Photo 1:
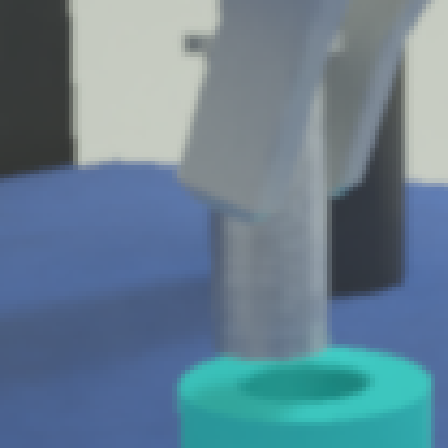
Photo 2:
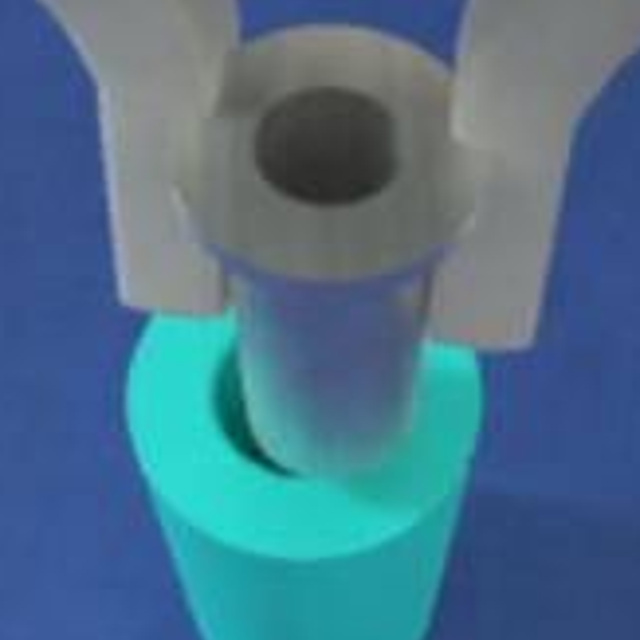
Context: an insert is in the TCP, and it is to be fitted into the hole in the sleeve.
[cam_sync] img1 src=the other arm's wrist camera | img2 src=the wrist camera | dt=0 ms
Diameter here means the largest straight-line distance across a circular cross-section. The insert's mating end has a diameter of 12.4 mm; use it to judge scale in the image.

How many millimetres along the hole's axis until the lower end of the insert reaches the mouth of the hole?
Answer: 4.4 mm

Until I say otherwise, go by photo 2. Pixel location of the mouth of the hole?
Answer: (303, 391)

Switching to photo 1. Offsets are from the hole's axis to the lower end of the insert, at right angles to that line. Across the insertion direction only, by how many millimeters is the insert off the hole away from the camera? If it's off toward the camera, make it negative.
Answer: -1.0 mm

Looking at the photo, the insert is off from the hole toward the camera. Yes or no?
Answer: Yes

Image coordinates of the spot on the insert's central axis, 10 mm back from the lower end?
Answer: (268, 253)

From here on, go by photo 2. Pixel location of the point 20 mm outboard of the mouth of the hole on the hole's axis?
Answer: (296, 261)

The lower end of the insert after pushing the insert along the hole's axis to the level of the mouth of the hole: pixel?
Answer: (331, 427)

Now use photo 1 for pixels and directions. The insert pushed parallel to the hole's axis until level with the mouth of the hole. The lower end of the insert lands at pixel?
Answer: (271, 384)

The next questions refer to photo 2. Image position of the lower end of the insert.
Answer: (331, 403)

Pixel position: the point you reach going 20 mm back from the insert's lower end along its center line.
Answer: (330, 267)

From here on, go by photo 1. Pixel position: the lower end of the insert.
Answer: (270, 345)

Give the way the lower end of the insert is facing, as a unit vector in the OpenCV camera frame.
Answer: [0.01, 0.96, 0.28]

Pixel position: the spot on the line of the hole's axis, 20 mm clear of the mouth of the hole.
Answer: (301, 197)

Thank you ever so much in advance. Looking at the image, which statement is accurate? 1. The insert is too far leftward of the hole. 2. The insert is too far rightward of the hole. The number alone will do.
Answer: 1

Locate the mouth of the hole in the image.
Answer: (304, 381)
